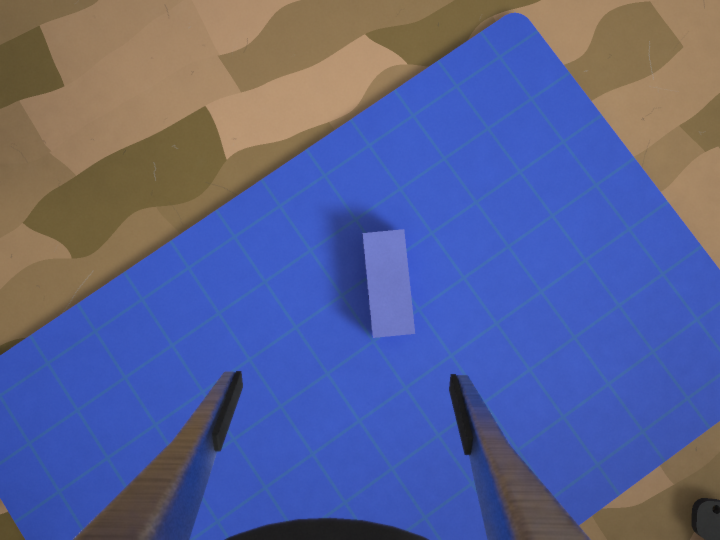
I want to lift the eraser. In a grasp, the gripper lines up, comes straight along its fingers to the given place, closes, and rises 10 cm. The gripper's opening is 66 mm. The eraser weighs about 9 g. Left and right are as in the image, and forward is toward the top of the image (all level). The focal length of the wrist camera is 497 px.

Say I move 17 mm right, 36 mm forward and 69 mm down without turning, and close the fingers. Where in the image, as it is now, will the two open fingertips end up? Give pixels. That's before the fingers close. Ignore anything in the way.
(316, 281) and (459, 283)

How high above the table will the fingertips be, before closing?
19 mm

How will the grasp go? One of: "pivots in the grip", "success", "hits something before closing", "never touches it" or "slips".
never touches it

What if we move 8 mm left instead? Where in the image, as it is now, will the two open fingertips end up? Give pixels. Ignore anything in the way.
(217, 378) and (424, 381)

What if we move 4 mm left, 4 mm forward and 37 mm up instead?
(188, 382) and (458, 386)

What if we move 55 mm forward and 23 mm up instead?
(227, 192) and (460, 195)

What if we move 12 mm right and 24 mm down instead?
(290, 370) and (469, 372)
